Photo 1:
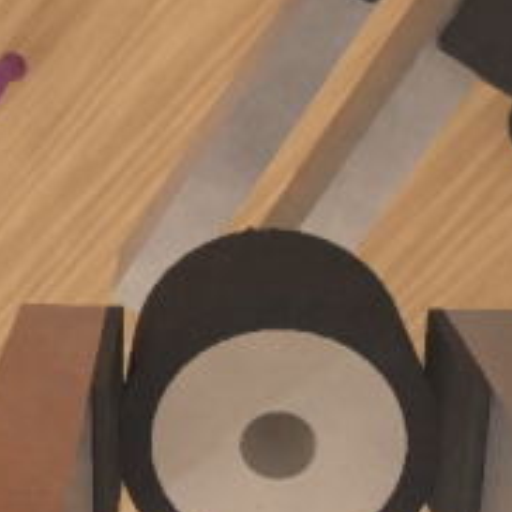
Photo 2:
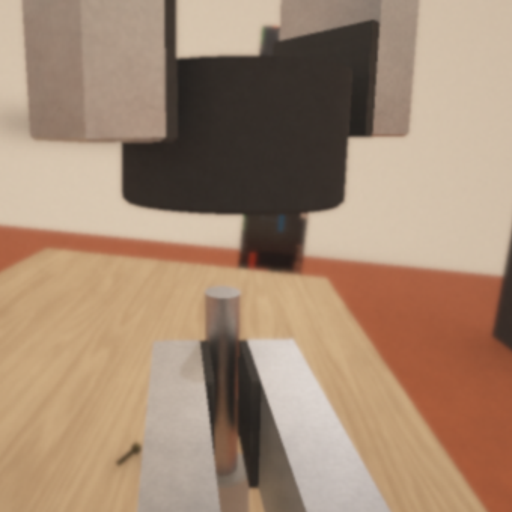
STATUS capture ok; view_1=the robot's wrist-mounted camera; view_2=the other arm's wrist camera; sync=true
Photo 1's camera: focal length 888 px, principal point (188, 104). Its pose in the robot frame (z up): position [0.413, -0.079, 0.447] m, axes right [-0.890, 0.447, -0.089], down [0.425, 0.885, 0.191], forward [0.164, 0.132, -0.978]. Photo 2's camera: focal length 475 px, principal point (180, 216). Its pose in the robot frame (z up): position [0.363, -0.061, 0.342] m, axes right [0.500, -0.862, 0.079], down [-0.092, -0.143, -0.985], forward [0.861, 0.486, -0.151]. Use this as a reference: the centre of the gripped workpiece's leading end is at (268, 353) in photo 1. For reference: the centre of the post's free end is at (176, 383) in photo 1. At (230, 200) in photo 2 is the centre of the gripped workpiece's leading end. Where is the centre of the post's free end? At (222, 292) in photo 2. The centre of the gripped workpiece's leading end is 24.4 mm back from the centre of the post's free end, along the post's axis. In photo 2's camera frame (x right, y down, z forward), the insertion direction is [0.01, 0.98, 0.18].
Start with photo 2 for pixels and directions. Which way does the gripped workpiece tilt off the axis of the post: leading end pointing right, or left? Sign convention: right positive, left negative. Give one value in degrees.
-1

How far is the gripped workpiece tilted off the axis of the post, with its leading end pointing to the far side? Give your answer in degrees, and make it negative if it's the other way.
-2

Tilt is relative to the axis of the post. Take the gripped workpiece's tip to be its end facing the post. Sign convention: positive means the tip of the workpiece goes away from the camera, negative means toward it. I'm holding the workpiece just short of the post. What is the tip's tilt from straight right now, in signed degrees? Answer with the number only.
-2

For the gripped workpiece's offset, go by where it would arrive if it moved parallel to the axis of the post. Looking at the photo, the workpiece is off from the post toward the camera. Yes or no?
Yes

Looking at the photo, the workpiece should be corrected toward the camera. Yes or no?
No

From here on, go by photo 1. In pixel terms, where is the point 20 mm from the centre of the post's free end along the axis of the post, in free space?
(174, 454)

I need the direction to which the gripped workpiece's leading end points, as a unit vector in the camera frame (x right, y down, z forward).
[0.03, -0.23, 0.97]

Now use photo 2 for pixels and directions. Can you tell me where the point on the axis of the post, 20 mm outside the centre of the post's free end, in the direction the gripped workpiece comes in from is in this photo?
(223, 205)

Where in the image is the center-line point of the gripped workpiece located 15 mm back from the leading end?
(232, 111)

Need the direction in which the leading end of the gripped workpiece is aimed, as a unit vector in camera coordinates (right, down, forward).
[-0.01, 0.99, 0.15]

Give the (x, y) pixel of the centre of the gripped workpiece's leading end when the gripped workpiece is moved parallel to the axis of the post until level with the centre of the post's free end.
(228, 333)

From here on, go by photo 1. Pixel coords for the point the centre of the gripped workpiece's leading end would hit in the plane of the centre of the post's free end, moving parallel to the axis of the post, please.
(255, 281)

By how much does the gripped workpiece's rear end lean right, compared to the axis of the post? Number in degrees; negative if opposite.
-2

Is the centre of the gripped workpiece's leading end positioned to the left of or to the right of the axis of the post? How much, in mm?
14.1 mm right
